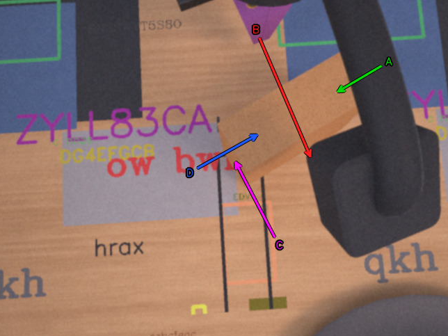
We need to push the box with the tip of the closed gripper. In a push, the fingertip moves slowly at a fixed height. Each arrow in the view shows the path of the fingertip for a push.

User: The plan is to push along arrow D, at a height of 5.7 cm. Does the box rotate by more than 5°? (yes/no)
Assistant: no

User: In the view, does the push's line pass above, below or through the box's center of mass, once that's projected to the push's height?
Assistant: Through it

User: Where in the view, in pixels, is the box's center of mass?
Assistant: (289, 126)

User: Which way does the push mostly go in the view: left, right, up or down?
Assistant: right

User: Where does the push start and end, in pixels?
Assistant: From (197, 168) to (256, 135)
